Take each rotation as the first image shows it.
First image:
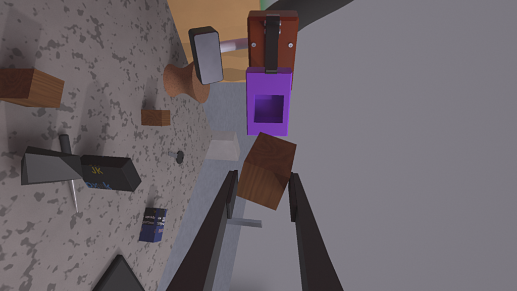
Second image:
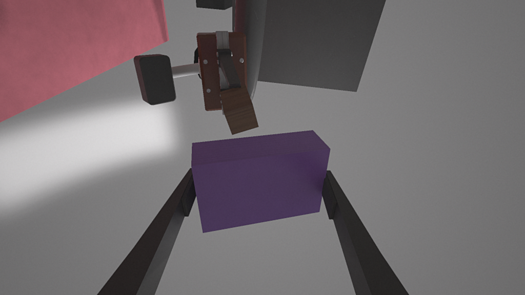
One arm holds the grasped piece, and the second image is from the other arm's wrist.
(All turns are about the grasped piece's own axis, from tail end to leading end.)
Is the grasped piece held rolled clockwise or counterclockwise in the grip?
clockwise
